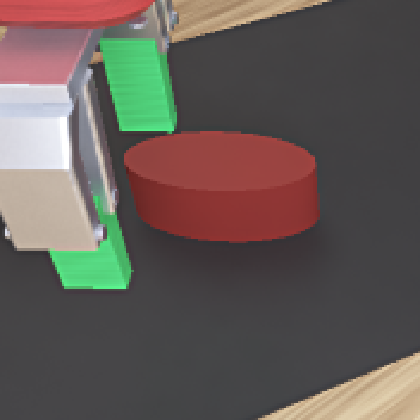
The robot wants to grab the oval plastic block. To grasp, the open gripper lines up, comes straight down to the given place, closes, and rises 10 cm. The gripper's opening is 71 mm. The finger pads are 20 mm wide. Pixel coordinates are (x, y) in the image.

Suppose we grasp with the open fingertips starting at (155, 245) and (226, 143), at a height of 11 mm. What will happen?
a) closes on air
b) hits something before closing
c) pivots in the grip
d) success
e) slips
d
